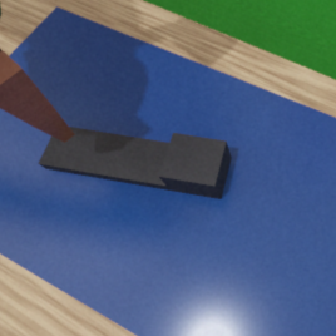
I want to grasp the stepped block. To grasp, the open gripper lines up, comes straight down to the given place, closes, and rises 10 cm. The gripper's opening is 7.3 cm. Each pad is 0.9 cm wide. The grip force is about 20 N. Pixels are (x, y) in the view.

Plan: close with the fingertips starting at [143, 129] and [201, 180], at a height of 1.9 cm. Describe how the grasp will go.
A finger hits the stepped block on the way in.
